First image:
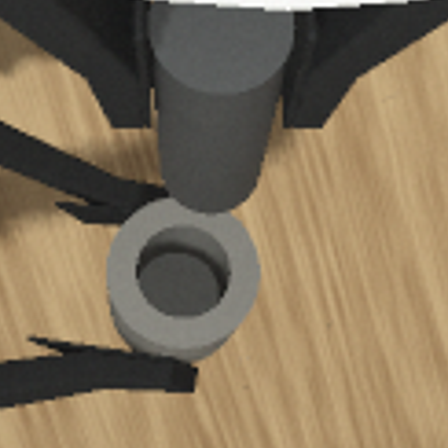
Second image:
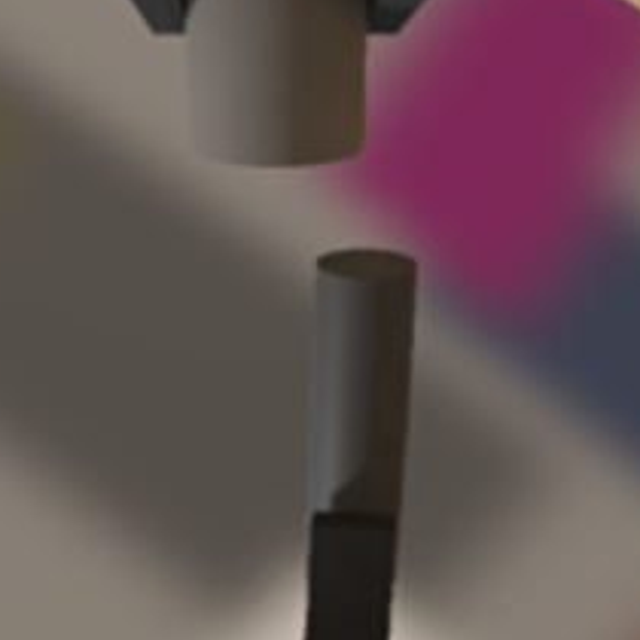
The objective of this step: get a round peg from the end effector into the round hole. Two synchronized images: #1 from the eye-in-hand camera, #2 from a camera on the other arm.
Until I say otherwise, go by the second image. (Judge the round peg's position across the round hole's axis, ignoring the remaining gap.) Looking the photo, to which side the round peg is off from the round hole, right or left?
Right
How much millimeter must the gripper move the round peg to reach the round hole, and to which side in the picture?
16 mm to the left
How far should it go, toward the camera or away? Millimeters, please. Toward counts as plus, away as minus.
+2 mm
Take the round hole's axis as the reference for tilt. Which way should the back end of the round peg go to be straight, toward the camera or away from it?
Away from the camera, by 2.9°.
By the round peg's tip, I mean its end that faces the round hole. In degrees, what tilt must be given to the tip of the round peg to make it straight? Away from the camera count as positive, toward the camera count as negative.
-2.9°
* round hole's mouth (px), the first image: (183, 271)
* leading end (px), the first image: (210, 164)
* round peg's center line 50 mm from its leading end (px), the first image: (218, 69)
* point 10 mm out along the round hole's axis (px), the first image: (186, 262)
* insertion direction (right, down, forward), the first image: [-0.06, 0.31, 0.95]
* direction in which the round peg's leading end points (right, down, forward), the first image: [-0.01, 0.31, 0.95]
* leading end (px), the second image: (366, 263)
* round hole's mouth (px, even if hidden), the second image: (275, 144)
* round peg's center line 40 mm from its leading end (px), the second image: (357, 464)
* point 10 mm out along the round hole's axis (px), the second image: (275, 202)
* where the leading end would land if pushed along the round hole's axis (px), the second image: (370, 142)
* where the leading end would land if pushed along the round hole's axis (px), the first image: (202, 193)
